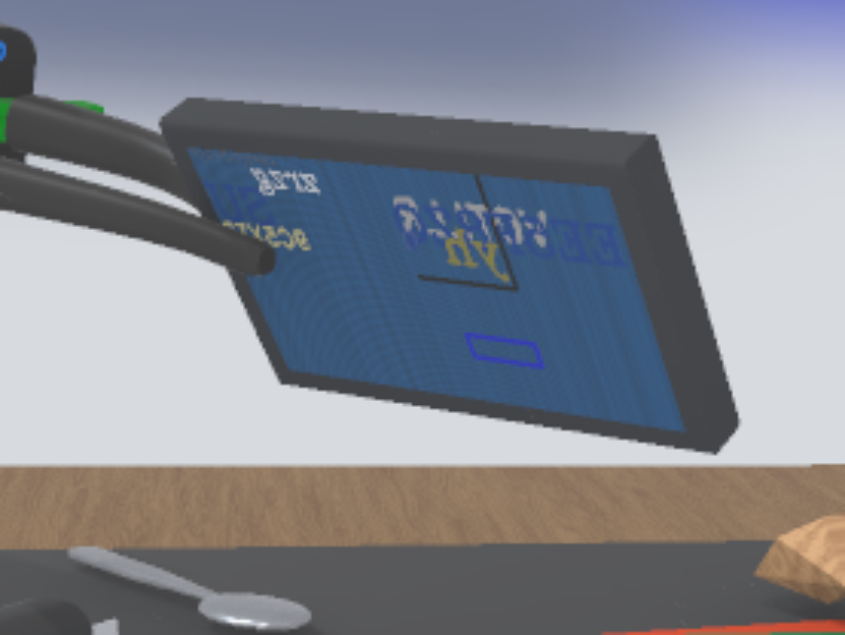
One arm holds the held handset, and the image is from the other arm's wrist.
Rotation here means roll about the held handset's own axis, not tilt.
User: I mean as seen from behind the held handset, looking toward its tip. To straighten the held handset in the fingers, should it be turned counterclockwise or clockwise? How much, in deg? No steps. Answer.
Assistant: 30.6° counterclockwise
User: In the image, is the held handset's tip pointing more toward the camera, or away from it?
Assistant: Toward
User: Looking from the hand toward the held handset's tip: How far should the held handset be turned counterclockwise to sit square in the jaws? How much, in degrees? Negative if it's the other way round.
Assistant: 30.6
